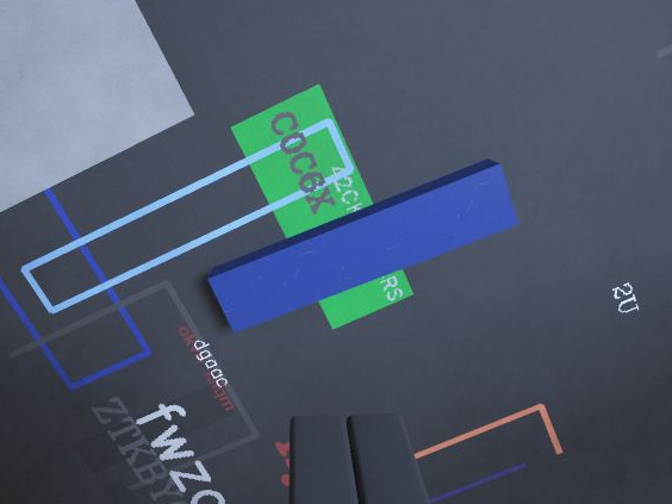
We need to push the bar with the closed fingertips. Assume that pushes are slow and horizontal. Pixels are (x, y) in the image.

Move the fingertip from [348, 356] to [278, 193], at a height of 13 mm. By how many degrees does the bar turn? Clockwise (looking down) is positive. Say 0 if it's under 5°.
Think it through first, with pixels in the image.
In the image, it goes mostly up.
The center of mass is at [359, 247].
The push's line passes left of the center of mass.
Pushing up, left of the center of mass, turns it clockwise.
Answer: 44
